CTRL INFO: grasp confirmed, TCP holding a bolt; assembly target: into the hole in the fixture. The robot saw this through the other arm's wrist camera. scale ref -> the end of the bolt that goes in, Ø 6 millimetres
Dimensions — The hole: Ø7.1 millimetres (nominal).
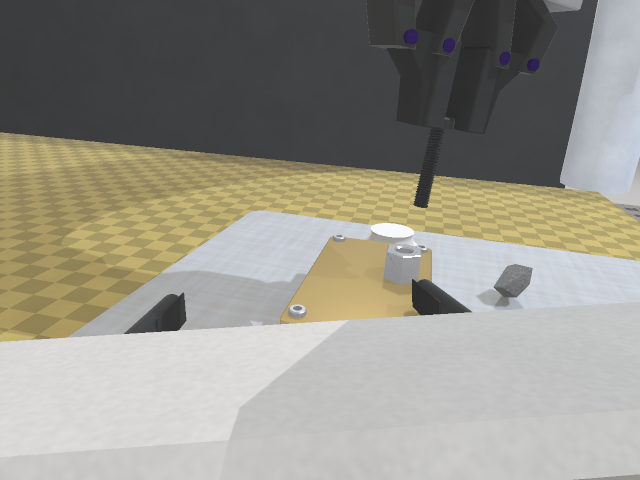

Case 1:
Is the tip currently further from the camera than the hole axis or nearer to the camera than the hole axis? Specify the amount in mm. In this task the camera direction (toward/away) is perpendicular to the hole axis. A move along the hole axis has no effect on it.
Nearer, 5 mm
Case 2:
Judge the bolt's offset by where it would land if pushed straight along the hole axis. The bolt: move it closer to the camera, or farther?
Farther
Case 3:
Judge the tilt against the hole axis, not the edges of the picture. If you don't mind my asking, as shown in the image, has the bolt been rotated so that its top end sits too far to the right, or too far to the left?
Its top end sits 5° too far to the right.
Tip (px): [420, 206]
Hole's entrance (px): [404, 249]
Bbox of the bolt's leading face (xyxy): [413, 204, 427, 208]
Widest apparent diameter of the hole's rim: 17 px
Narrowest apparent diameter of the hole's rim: 6 px
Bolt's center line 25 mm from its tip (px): [434, 143]
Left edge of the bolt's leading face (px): [413, 204]
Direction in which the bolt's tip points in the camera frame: [-0.15, 0.94, 0.31]
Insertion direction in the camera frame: [-0.05, 0.93, 0.35]
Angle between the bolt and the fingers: 0 deg
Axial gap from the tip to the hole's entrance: 21 mm
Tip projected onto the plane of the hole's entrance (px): [413, 255]
